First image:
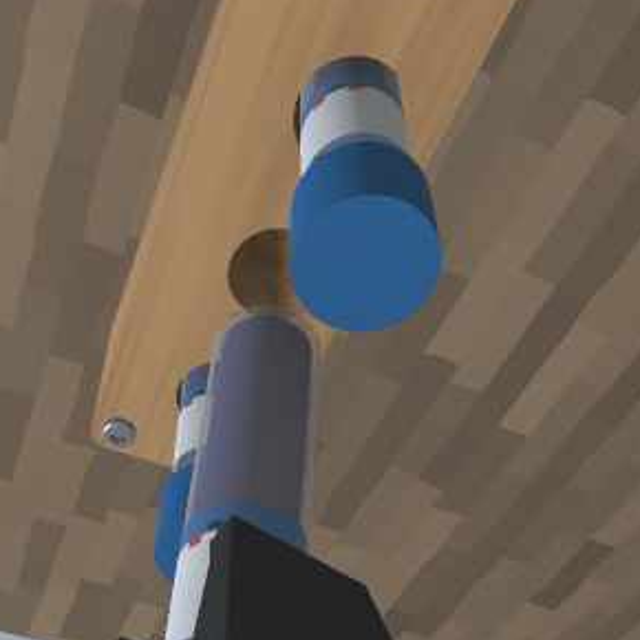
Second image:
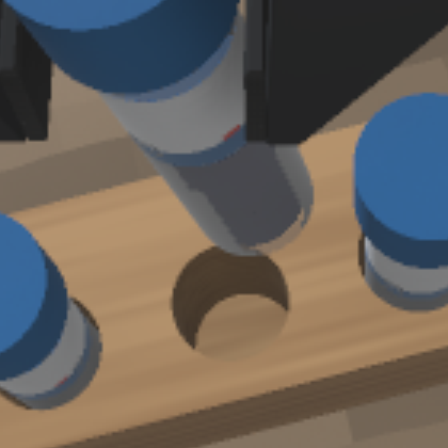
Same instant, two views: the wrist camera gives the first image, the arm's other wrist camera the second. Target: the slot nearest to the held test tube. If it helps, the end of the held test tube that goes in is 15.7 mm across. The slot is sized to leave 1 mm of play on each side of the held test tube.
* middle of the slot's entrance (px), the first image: (278, 276)
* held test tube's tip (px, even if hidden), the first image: (267, 345)
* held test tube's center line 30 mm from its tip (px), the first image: (250, 495)
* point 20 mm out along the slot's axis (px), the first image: (277, 342)
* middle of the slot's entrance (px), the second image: (230, 301)
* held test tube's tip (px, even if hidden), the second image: (254, 199)
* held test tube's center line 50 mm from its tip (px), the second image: (169, 51)
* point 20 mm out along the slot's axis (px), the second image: (218, 269)
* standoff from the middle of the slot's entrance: 33 mm
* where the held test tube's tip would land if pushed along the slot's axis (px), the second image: (269, 261)
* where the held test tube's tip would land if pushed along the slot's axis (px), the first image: (269, 231)

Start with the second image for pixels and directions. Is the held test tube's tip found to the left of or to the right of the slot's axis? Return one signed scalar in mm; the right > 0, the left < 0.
6

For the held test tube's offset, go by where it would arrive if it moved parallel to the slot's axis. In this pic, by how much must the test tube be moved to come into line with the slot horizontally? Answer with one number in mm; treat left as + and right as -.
+6 mm

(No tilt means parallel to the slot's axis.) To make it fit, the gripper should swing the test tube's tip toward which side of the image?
Left

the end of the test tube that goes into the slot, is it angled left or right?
right

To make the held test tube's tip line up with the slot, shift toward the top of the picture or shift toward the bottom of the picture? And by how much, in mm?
down, 6 mm
